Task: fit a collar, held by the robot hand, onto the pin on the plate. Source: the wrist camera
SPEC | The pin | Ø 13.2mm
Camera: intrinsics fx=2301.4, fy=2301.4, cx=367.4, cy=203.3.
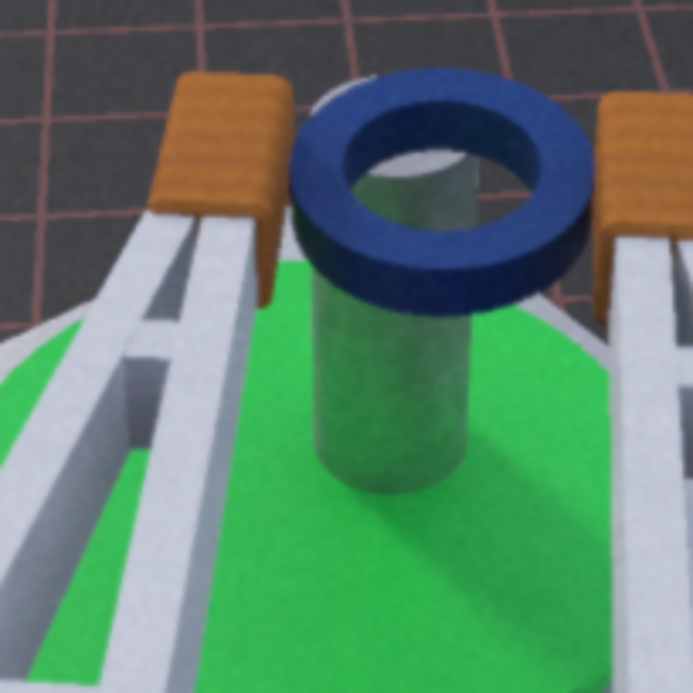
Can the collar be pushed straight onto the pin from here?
Not yet. Swing the collar's tail end 4 degrees to the far side, pivoting on its lower end. Move the collar 3.6 mm left and 14.5 mm to the far side. Then slide it straight on.
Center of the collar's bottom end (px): [440, 214]
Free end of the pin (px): [394, 124]
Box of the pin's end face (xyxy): [308, 75, 480, 176]
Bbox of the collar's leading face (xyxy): [291, 119, 591, 320]
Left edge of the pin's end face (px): [309, 122]
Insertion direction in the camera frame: [-0.01, 0.79, 0.61]
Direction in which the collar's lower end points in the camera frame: [0.01, 0.75, 0.67]
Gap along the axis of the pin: 2.7 mm
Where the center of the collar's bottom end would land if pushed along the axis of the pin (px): [439, 244]
